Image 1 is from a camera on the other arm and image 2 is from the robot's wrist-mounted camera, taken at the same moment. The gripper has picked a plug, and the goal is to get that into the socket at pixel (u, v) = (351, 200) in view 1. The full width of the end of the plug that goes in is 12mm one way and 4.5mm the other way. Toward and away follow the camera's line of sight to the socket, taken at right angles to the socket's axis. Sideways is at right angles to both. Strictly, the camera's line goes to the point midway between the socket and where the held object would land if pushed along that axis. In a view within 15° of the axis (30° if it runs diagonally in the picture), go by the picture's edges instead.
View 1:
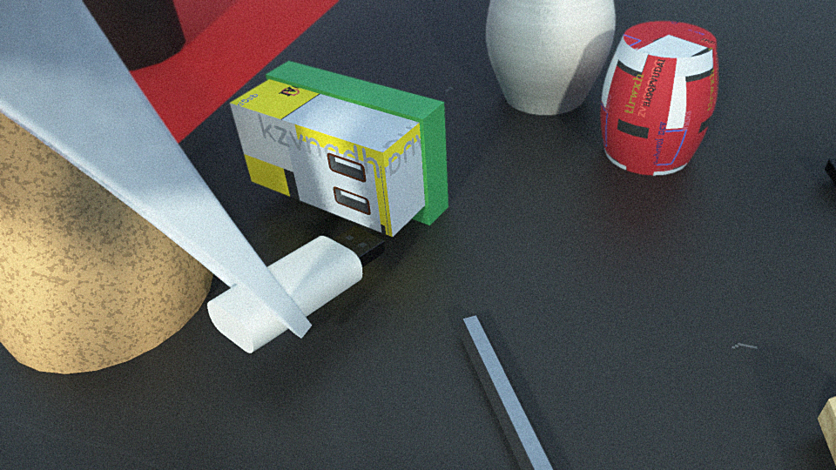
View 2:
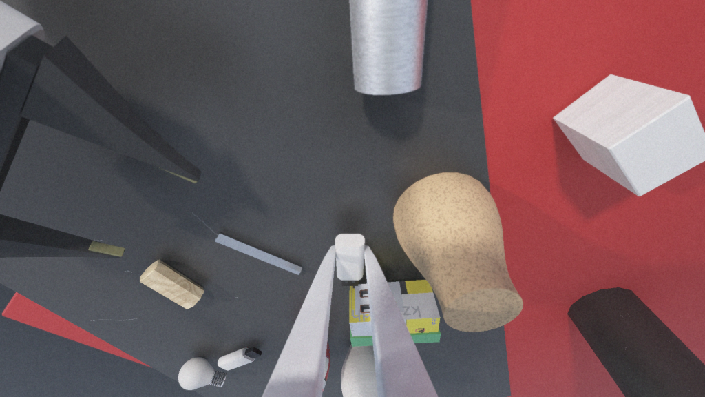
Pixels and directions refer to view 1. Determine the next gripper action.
Swing the plug's rear end 9.2° down in the image, pivoting on its tip. Move the plug 12.2 mm up in the image and 6.2 mm farther from the camera. Then guide it straight in.
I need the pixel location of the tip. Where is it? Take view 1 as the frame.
(370, 238)
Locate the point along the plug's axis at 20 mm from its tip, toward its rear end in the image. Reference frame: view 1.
(319, 270)
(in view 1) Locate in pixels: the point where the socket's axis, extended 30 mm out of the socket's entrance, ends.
(285, 257)
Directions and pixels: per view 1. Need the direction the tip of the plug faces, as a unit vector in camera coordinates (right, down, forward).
[0.65, -0.43, 0.63]
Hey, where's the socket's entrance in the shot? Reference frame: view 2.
(369, 293)
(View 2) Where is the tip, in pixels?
(350, 283)
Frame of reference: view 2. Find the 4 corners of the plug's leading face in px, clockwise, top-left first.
(341, 280), (358, 280), (358, 286), (341, 286)
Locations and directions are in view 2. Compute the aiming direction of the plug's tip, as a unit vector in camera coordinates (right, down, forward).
[0.00, 0.74, 0.67]
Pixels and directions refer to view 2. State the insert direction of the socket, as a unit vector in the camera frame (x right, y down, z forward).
[0.11, 0.81, 0.58]
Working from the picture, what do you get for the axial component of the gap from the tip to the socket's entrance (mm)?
8.8
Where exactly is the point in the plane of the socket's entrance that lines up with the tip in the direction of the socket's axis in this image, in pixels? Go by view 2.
(351, 290)
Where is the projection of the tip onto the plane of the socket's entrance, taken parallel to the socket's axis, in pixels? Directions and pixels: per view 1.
(387, 222)
